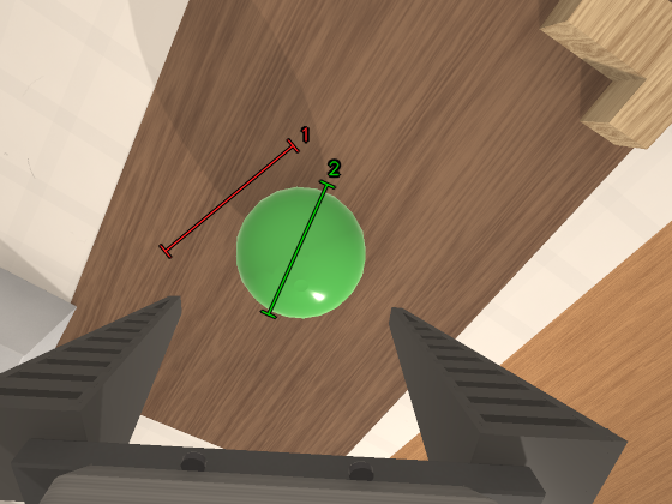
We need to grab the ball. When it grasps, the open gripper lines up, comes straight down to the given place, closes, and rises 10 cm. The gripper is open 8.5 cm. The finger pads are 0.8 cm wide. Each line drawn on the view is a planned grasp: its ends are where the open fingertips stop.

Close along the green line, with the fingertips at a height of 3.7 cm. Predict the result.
It's held firmly, and lifts cleanly.
